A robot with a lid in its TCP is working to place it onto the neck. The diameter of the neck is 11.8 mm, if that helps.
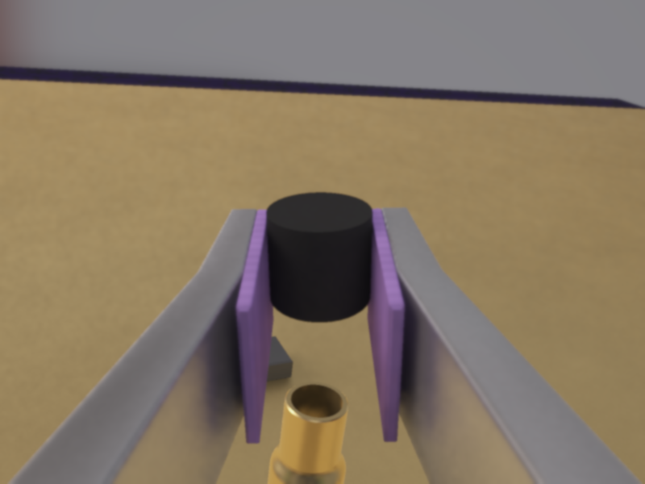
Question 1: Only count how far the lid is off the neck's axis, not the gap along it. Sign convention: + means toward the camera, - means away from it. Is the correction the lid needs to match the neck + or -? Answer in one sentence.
The correction is -.

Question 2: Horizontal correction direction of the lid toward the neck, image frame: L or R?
R

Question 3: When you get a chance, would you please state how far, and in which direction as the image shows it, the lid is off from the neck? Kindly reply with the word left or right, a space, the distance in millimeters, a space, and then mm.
left 1.8 mm

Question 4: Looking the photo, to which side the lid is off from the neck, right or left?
Left

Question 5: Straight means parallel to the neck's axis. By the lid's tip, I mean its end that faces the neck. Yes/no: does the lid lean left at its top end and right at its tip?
yes

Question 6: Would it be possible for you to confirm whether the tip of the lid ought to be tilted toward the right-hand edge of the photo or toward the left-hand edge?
It ought to be tilted toward the left-hand edge.
